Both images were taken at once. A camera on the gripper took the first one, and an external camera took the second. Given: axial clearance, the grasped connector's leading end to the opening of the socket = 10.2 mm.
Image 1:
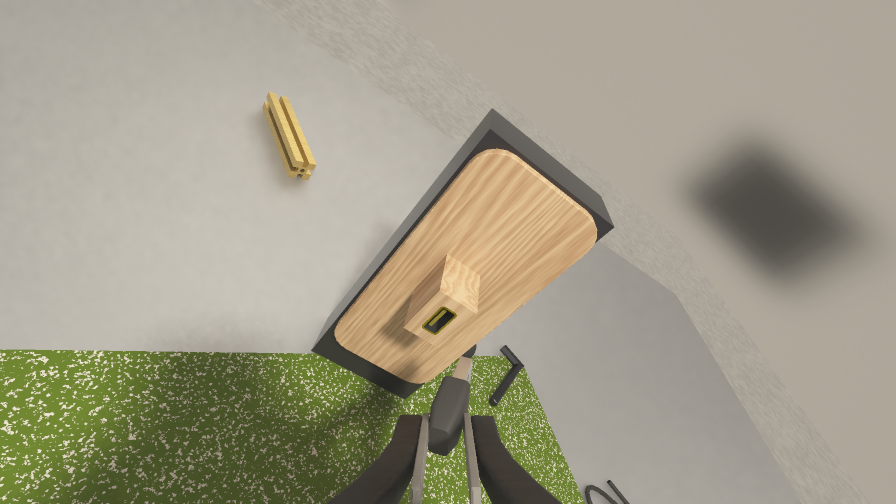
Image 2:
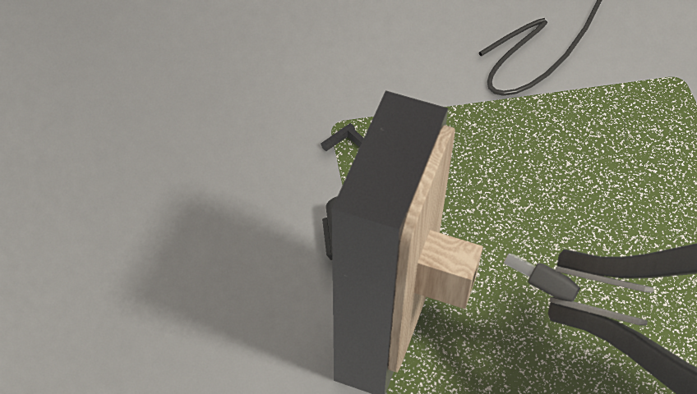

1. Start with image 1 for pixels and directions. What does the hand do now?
Tilt the grasped connector's rear end 11.2° right and 7.2° to the far side, pivoting on its tip. Roll it 34.6° clockwise, as seen from its rear end. Shift the grasped connector 11.7 mm left and 11.7 mm to the near side. Then push it straight in.

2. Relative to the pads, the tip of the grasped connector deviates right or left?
Right
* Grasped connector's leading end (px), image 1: [465, 370]
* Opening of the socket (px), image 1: [439, 320]
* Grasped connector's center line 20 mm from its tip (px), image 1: [448, 414]
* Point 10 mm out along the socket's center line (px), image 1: [434, 342]
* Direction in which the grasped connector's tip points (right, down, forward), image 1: [0.29, -0.43, 0.85]
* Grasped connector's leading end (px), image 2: [508, 258]
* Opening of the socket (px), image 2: [474, 278]
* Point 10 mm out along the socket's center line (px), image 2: [498, 285]
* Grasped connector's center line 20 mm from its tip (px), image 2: [552, 282]
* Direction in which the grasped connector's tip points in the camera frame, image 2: [-0.83, -0.45, 0.31]
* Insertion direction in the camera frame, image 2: [-0.94, -0.29, 0.19]
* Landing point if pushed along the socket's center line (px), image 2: [483, 251]
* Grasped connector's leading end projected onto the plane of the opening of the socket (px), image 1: [467, 347]

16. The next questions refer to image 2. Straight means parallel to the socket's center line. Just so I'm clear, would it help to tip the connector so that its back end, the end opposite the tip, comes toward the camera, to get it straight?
No

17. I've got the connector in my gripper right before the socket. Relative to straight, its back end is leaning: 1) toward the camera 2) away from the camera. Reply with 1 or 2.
1
